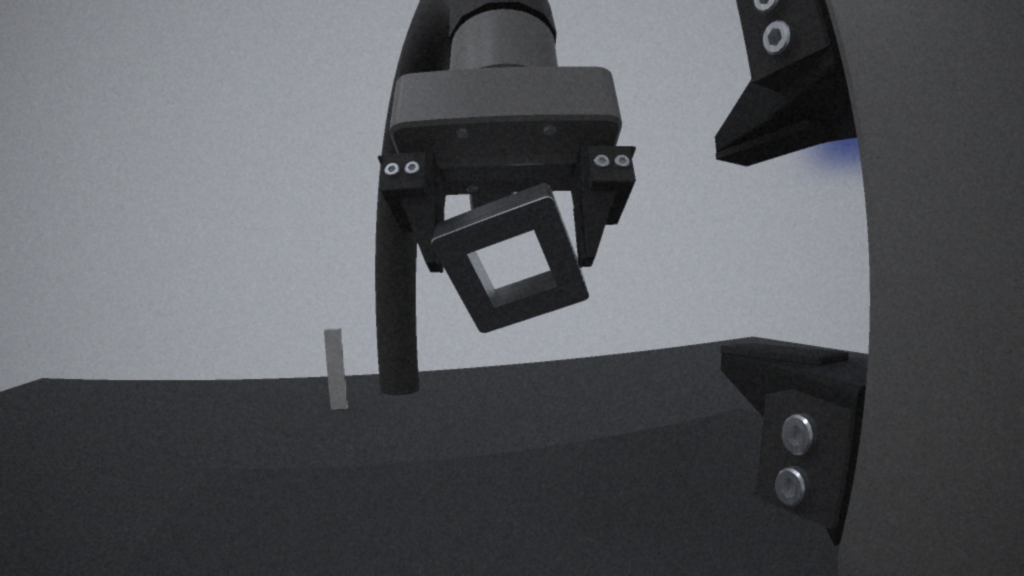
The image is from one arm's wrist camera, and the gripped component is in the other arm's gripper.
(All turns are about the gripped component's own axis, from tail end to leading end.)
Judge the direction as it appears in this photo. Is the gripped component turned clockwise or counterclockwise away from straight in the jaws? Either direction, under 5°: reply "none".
counterclockwise
